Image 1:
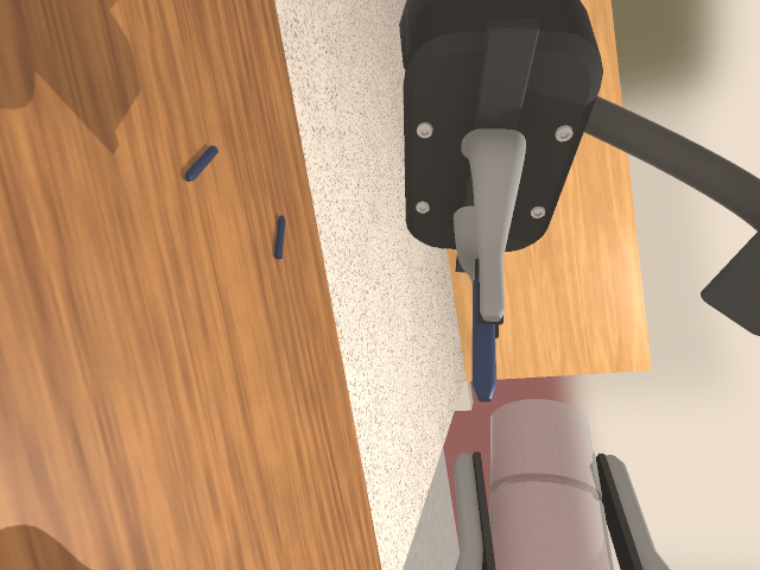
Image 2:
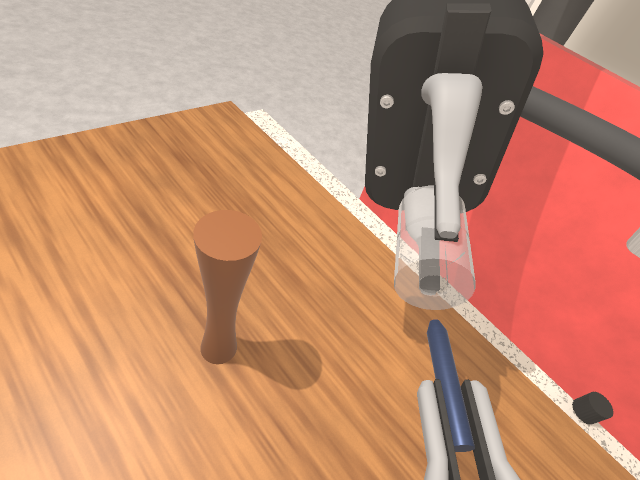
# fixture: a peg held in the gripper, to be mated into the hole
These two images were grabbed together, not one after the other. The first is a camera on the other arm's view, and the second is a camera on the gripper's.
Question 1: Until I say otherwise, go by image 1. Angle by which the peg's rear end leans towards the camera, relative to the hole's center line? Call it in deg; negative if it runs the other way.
10
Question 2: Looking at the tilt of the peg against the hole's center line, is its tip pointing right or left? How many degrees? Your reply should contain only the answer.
right, 1°
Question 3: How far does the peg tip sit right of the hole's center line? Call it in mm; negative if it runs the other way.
-12.2
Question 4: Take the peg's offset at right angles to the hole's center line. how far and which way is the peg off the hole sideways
12.2 mm left
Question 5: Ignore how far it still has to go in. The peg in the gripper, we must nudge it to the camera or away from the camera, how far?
Away from the camera, 4.8 mm.
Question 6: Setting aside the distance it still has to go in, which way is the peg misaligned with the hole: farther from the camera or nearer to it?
Nearer
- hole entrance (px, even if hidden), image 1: (538, 423)
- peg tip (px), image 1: (484, 399)
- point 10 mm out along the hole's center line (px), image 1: (535, 386)
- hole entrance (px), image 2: (433, 286)
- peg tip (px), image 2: (434, 322)
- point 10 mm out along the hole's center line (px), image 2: (434, 315)
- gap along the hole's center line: 2.9 mm
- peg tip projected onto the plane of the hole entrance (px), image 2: (434, 314)
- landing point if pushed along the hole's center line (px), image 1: (484, 411)
